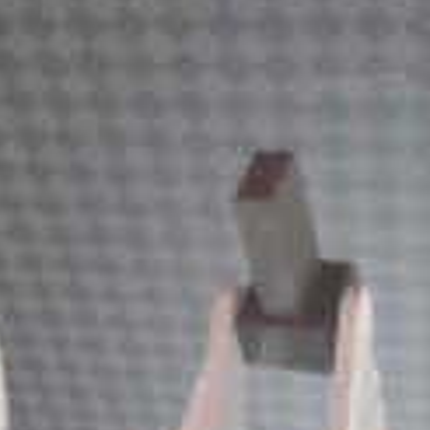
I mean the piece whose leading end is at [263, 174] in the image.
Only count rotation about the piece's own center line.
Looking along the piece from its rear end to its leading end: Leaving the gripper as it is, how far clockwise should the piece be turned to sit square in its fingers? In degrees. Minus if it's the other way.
8
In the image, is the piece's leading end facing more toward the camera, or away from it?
toward
